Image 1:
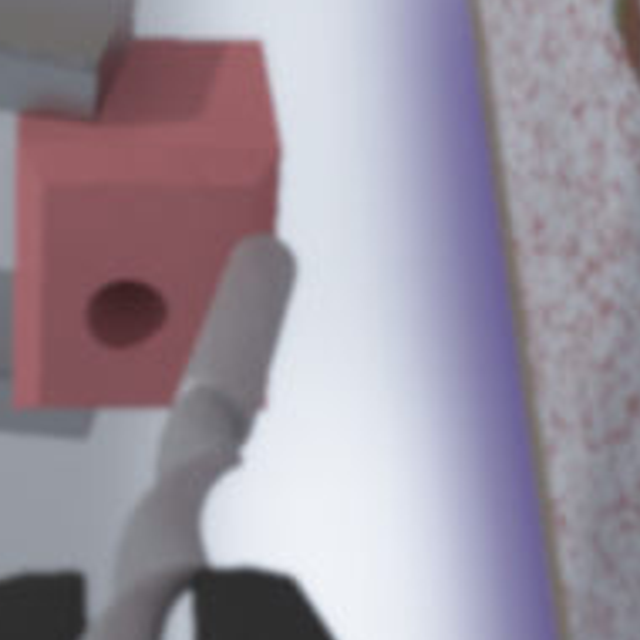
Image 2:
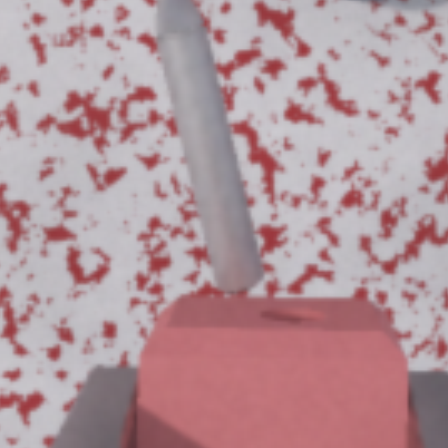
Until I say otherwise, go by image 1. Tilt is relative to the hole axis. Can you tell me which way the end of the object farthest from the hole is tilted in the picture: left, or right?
Left

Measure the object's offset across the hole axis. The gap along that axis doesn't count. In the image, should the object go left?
Yes

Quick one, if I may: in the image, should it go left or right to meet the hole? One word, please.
left

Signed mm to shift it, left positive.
11 mm

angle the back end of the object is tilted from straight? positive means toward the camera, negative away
+15°

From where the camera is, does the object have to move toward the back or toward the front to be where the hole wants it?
back
